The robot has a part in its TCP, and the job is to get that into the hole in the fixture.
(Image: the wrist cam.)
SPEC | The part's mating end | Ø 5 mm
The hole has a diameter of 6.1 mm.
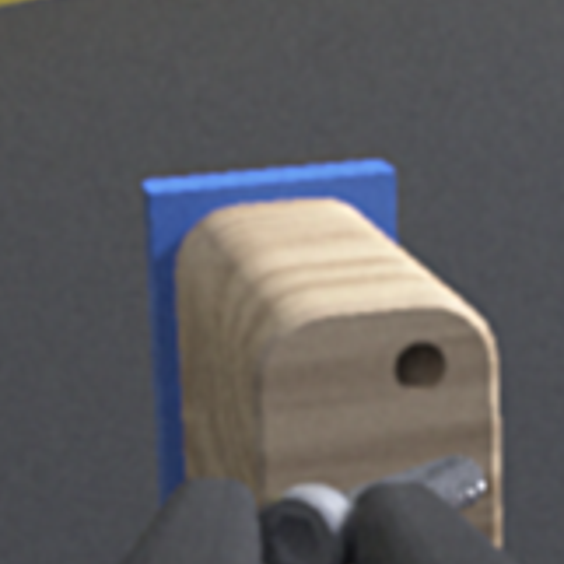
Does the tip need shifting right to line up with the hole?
Yes

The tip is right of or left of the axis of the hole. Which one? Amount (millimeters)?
Left, 5.0 mm

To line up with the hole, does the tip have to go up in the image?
Yes

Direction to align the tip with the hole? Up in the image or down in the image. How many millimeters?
Up, 1.9 mm

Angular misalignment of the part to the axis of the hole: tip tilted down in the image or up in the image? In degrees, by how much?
Down, 12°

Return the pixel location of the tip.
(460, 480)

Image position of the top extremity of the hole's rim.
(421, 341)

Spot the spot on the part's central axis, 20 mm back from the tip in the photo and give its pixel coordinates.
(376, 511)

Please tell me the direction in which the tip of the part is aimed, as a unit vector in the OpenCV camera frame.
[0.57, 0.09, 0.81]

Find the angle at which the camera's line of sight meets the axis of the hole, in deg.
28°

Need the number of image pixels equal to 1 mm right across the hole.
8.6

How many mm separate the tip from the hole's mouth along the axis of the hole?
25.7 mm

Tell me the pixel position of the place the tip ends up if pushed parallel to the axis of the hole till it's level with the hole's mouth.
(376, 385)
